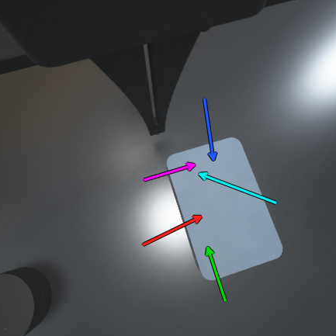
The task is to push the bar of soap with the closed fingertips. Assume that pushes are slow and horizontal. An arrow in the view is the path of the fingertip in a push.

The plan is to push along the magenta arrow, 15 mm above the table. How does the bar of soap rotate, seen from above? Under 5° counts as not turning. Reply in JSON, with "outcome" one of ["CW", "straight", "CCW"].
{"outcome": "CW"}
